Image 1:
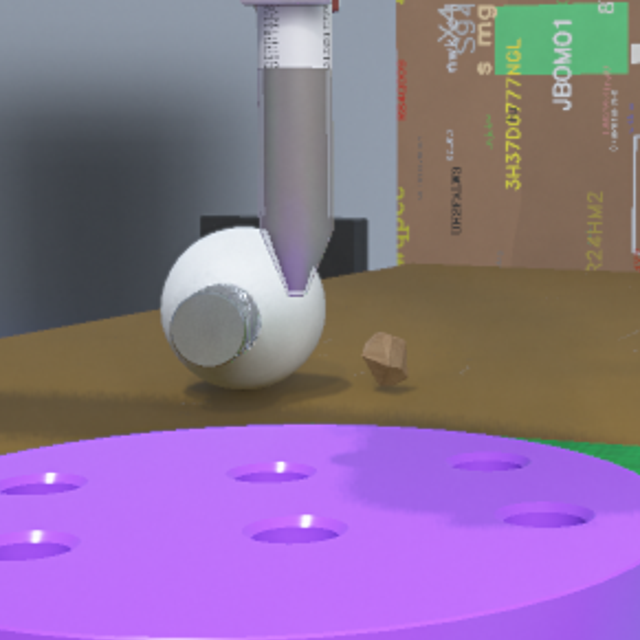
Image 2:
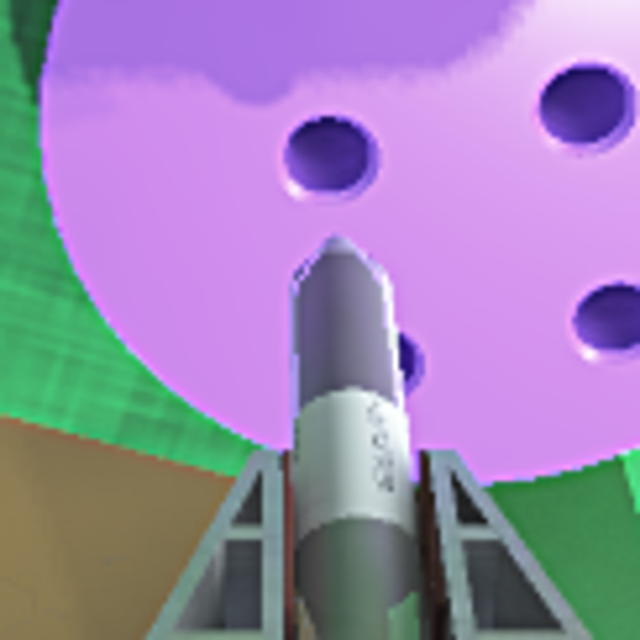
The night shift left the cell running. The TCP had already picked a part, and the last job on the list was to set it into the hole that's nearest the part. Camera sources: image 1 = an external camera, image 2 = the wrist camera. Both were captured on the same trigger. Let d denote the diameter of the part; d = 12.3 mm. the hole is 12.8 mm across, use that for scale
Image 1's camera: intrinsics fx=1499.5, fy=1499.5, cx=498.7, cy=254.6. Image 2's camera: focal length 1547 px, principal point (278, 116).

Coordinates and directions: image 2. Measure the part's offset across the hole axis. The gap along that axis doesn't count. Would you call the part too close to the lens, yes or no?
Yes
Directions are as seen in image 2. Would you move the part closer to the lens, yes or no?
No
